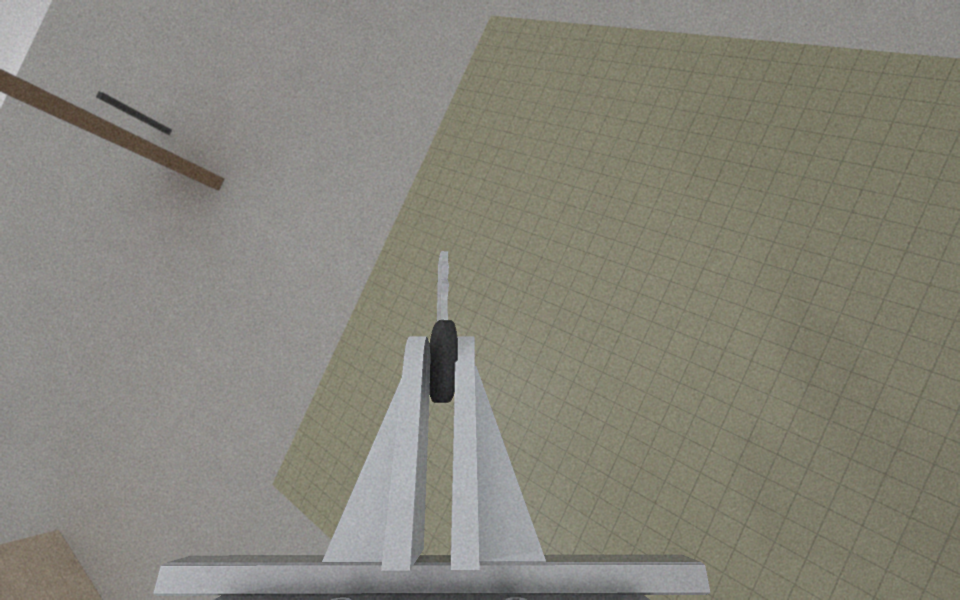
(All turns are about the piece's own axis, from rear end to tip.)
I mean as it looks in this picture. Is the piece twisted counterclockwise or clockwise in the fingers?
clockwise

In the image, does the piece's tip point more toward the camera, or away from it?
away
